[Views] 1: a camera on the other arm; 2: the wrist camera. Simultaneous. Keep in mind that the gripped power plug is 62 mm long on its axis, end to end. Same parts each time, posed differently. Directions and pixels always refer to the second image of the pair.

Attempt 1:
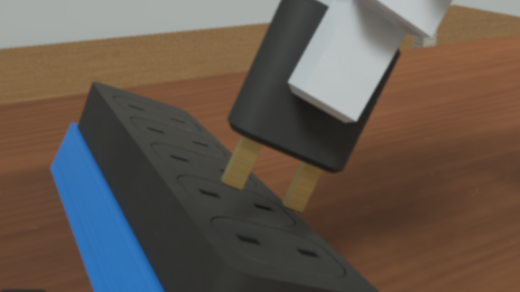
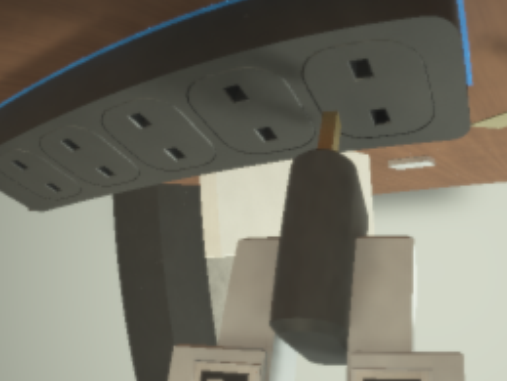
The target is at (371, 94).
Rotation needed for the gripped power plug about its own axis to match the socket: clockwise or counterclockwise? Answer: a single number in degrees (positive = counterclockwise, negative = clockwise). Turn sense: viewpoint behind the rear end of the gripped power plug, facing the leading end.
8

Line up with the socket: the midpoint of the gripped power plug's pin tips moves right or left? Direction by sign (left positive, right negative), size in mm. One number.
-8.2

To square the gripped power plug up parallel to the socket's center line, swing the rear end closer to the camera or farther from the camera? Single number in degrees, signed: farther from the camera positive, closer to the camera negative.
4

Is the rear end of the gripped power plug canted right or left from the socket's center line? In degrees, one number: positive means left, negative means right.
1

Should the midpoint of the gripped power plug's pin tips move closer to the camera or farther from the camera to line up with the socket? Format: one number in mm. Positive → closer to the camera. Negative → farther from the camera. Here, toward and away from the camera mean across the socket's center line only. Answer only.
9.6

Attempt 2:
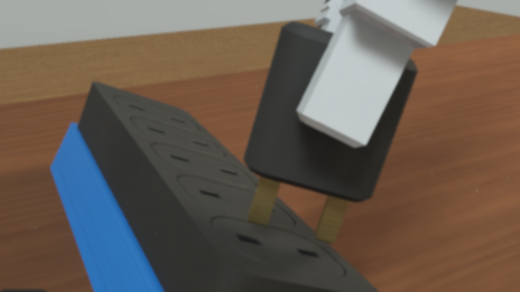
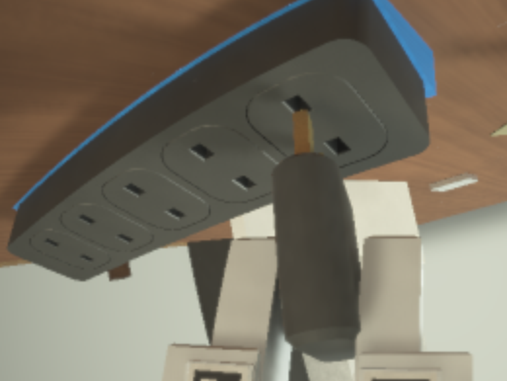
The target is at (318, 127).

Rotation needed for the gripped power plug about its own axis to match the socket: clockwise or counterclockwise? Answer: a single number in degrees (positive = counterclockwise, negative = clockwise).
21

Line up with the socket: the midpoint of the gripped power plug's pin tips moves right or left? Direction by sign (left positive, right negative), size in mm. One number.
-2.1

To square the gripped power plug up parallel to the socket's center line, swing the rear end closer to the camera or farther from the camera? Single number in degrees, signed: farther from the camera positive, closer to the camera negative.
-4

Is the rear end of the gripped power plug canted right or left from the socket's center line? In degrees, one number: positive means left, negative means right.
-7

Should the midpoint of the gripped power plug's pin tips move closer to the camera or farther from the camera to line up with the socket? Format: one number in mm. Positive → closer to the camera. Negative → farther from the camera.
-1.4

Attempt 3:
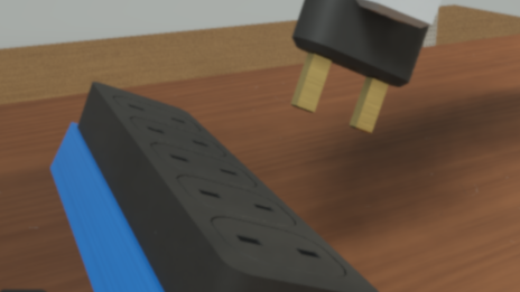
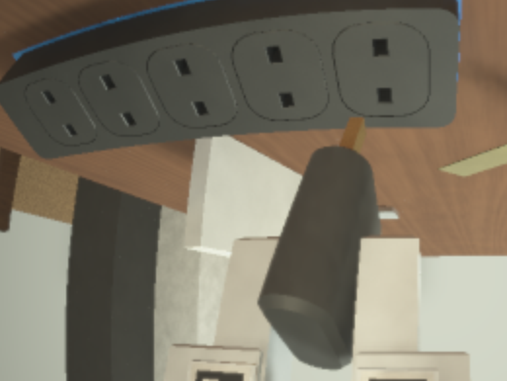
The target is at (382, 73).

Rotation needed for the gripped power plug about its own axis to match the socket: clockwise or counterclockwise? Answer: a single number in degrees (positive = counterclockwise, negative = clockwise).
0

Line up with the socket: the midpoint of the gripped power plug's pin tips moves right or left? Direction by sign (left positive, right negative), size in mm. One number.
-2.5

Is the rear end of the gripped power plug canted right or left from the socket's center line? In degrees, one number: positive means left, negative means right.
7

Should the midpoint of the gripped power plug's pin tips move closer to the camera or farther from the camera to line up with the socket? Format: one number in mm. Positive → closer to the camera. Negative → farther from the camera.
-0.9

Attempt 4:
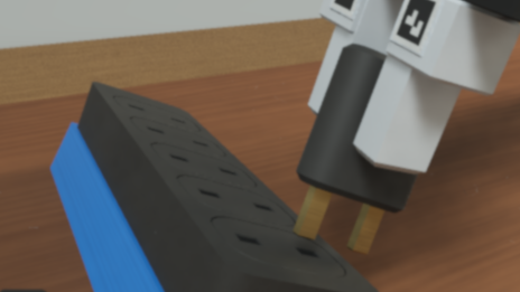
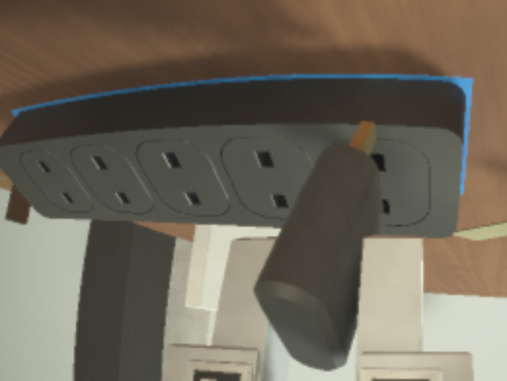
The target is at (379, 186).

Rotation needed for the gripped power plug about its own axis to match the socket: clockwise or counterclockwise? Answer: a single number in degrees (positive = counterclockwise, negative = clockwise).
0

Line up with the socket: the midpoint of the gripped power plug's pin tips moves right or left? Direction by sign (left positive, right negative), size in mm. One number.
-4.1

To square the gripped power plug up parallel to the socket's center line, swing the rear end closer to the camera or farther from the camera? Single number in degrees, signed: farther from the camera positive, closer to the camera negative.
0

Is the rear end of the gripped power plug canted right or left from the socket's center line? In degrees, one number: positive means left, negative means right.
7

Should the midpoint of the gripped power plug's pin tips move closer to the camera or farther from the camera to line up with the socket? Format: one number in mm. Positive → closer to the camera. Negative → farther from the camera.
-17.2

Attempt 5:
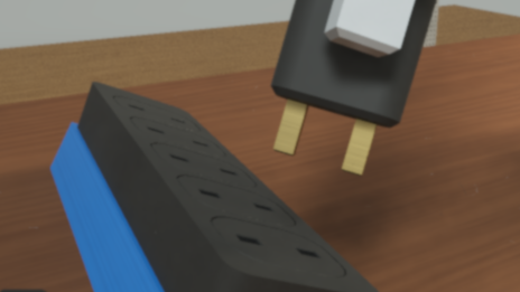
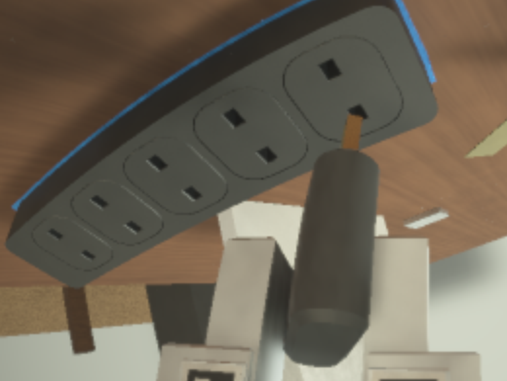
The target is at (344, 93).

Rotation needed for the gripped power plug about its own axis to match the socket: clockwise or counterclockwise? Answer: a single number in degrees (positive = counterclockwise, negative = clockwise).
39

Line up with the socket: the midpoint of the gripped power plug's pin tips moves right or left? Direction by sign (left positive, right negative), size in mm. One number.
-1.5

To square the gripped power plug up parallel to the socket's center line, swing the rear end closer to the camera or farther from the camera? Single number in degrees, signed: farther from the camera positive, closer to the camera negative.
-5

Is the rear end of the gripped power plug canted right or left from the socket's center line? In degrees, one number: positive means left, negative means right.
10

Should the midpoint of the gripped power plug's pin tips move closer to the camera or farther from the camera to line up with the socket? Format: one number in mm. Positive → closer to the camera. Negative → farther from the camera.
-1.3
